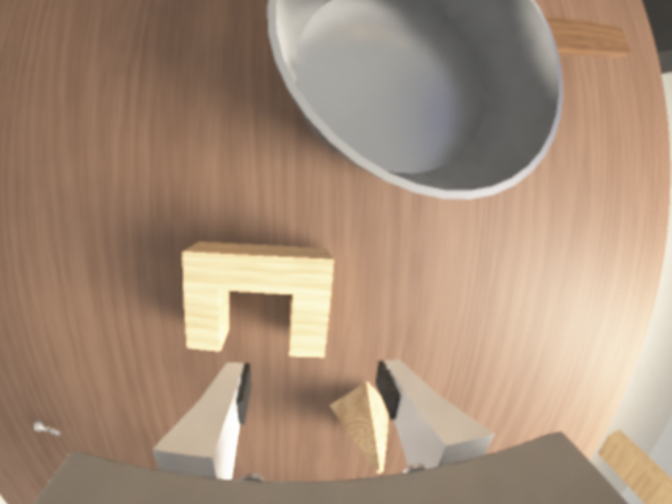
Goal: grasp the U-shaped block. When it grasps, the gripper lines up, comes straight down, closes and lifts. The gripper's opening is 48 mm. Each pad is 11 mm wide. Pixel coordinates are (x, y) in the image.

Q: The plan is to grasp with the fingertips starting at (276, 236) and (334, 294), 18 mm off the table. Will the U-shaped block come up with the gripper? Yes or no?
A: No
